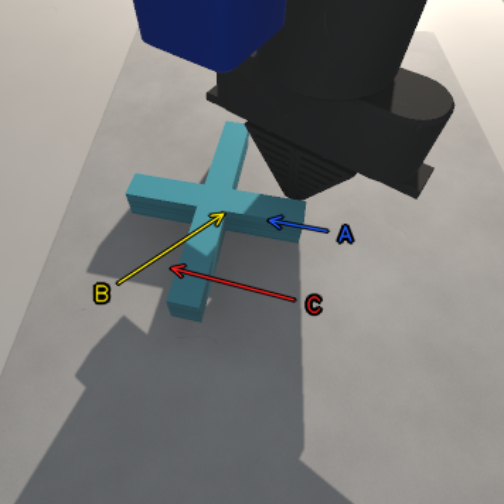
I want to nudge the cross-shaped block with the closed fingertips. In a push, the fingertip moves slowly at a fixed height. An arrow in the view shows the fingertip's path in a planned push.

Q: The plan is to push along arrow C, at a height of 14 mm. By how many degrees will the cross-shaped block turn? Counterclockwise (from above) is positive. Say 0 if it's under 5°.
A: -22
